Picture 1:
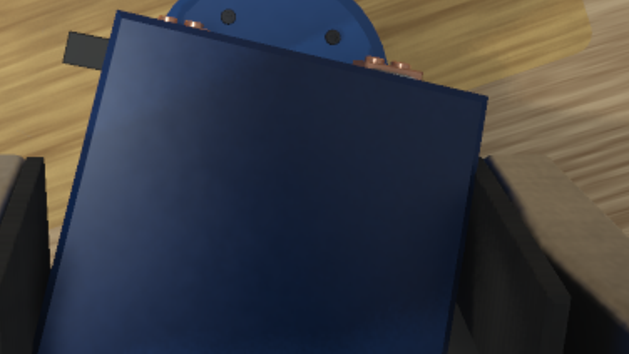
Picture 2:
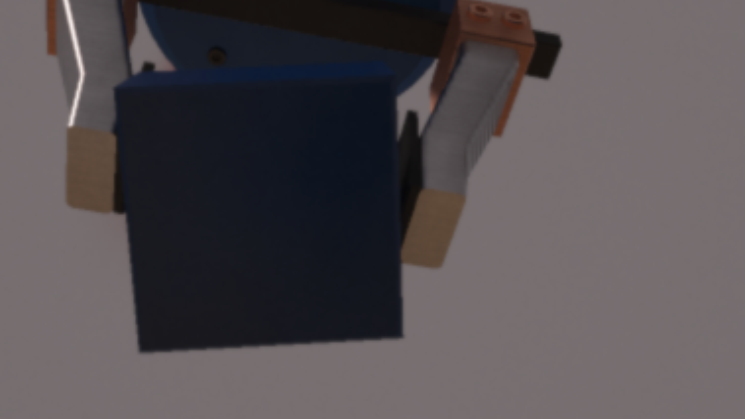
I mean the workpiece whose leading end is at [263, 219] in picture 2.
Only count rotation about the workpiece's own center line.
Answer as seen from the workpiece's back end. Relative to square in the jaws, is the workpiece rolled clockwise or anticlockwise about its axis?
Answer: clockwise

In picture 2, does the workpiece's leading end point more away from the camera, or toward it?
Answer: toward

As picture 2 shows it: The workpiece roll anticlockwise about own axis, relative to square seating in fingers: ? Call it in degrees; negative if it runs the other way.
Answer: +13
